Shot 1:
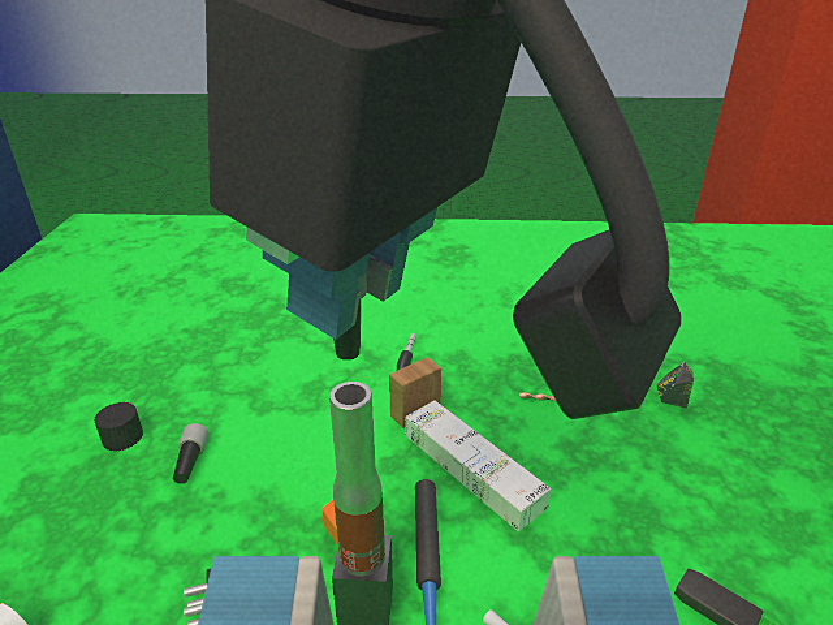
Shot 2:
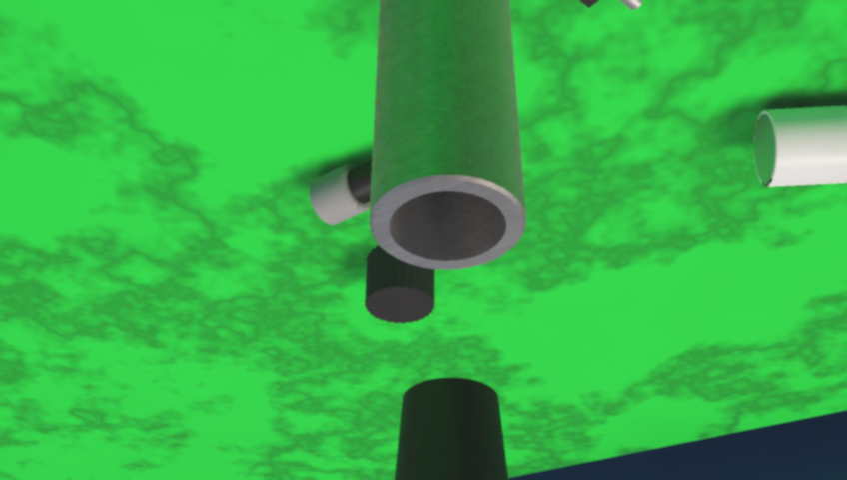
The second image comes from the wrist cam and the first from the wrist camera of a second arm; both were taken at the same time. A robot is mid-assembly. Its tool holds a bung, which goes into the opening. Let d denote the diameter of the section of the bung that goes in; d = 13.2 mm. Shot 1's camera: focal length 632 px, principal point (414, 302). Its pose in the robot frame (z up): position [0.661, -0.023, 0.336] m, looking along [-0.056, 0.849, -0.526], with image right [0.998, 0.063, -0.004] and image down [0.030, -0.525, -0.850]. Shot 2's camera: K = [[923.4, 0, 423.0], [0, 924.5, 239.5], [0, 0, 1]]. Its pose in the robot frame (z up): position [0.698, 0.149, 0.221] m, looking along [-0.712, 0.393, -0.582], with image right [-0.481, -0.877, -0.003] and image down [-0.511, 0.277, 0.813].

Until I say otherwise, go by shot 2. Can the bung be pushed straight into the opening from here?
Yes. It's lined up and straight, so slide it straight in.
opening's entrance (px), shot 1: (350, 394)
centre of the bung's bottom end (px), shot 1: (348, 353)
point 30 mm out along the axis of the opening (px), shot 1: (346, 338)
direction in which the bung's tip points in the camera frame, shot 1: [0.00, 0.85, 0.52]
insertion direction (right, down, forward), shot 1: [0.00, 0.85, 0.53]
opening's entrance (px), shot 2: (447, 227)
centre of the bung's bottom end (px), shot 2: (450, 399)
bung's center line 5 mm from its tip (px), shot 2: (450, 444)
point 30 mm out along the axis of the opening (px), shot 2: (451, 469)
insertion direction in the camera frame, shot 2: [0.00, -0.81, 0.58]
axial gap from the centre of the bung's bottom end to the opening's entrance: 22.5 mm
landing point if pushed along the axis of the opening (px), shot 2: (447, 226)
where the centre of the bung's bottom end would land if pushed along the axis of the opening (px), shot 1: (351, 394)

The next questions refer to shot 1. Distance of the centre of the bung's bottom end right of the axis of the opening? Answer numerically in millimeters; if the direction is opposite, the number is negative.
0.2
